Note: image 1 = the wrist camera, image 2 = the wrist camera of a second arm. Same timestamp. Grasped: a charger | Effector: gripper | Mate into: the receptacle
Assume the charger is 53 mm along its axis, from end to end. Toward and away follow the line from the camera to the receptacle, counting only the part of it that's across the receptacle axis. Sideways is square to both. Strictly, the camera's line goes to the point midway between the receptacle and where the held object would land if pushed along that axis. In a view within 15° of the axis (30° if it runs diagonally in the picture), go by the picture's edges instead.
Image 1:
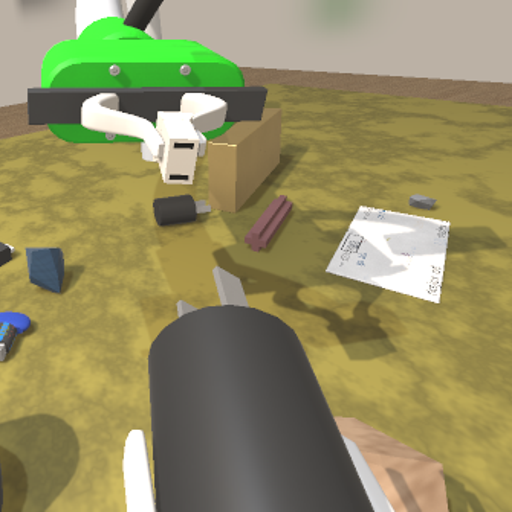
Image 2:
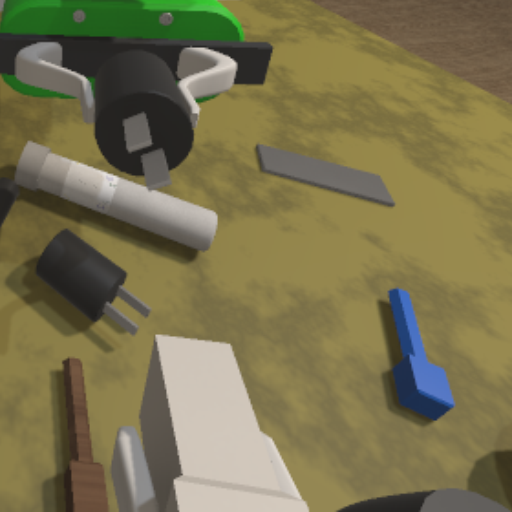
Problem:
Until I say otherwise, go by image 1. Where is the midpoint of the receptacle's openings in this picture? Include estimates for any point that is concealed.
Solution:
(181, 161)
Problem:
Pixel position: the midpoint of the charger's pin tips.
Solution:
(206, 290)
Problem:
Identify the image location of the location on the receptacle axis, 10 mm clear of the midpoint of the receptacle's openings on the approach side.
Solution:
(186, 175)
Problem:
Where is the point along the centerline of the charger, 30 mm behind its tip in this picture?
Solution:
(238, 426)
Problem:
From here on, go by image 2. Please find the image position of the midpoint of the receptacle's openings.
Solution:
(182, 381)
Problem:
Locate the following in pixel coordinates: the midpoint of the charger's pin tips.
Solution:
(149, 167)
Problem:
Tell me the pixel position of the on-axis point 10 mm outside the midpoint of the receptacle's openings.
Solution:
(169, 325)
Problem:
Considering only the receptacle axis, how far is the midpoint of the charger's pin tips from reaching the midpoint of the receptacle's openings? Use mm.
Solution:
60.8 mm
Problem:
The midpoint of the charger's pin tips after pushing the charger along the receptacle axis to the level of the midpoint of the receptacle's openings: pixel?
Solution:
(213, 394)
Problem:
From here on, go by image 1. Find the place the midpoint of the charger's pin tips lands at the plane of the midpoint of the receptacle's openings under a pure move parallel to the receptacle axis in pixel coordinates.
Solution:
(167, 165)
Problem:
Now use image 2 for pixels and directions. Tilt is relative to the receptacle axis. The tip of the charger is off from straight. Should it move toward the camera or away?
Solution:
away
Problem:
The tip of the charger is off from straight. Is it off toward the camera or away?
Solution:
toward
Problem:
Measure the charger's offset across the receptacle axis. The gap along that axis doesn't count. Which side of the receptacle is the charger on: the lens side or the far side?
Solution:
the far side
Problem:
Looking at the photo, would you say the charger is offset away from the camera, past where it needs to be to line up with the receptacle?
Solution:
Yes
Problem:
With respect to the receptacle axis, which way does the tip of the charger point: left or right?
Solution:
Left
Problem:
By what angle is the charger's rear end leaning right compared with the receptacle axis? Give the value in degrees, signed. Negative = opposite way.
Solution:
3
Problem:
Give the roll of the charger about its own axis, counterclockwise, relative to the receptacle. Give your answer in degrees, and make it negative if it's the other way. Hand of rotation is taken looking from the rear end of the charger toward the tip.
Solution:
-30
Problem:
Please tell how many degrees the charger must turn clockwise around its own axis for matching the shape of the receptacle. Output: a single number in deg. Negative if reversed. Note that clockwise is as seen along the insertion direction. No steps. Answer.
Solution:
-30
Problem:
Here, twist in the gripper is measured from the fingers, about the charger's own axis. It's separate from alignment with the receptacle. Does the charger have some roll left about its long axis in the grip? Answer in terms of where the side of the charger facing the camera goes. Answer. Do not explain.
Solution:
Yes
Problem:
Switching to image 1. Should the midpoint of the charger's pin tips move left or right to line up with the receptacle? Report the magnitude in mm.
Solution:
Right, 5.1 mm
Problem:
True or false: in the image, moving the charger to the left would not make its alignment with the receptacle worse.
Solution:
False
